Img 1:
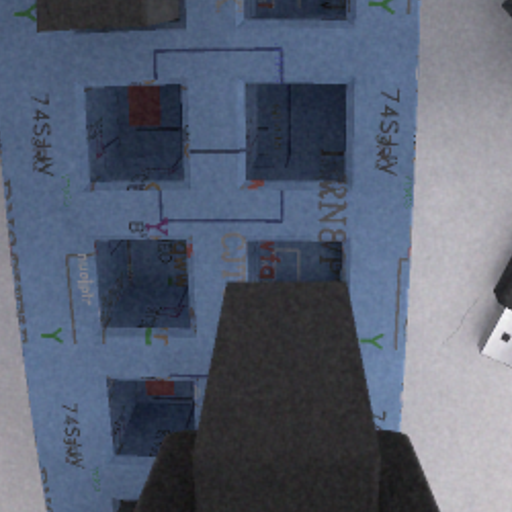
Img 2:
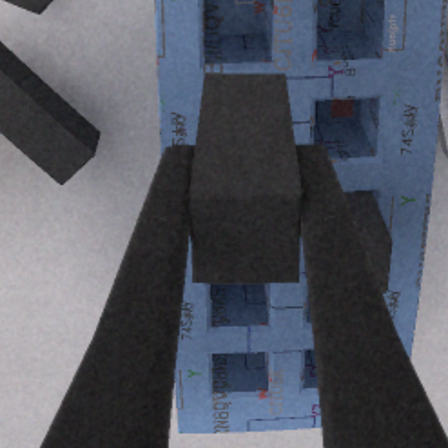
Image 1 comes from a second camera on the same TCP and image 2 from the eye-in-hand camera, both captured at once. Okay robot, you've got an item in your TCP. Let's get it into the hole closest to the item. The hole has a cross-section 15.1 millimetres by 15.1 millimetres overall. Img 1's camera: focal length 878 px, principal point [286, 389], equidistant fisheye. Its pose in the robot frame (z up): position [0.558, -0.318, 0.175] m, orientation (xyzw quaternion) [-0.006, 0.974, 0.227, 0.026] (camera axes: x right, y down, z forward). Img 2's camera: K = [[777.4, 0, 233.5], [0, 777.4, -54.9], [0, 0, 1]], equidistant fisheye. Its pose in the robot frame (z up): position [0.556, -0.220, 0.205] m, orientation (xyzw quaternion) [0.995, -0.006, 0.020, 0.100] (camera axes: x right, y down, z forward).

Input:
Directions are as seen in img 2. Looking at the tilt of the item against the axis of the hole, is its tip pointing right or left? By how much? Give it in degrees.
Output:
right, 3.1°
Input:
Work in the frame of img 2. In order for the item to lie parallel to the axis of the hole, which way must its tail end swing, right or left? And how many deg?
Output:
right, 3.1°
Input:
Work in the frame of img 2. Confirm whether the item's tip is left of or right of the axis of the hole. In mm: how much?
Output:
left, 1 mm
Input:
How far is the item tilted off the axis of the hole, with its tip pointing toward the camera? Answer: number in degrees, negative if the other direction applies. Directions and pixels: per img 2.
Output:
0.4
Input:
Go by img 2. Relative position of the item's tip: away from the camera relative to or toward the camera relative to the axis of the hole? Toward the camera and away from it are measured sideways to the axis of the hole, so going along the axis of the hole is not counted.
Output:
away
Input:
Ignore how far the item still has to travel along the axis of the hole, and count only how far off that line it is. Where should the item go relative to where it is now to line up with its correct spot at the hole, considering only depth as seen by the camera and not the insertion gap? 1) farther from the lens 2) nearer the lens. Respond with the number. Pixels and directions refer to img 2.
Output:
2
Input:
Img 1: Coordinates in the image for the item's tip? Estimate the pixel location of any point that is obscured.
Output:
[286, 335]
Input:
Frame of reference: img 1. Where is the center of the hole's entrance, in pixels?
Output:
[294, 288]
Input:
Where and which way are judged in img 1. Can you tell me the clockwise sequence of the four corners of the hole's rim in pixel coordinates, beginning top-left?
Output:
[246, 242], [343, 243], [341, 333], [247, 332]
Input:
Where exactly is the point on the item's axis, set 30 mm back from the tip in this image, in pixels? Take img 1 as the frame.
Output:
[286, 456]
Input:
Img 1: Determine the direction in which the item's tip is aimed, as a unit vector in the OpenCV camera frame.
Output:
[0.00, -0.43, 0.90]
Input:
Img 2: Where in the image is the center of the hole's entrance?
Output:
[239, 32]
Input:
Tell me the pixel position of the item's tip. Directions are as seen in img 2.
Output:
[245, 109]
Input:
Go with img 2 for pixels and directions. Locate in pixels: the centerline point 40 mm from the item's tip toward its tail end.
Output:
[245, 230]
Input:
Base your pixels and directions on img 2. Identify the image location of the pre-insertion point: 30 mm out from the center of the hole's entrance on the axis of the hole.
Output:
[246, 83]
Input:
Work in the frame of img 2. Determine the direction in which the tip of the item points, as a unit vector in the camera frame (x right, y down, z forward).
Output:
[0.01, -0.21, 0.98]
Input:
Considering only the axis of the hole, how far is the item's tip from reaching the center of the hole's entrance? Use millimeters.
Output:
31 mm
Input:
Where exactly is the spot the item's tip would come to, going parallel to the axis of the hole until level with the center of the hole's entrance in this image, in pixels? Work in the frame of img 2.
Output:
[237, 53]
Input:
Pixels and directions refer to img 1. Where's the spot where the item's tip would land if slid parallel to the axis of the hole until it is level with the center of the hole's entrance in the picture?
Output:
[297, 259]
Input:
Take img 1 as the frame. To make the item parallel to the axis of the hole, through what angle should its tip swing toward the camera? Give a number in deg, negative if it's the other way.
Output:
1.2
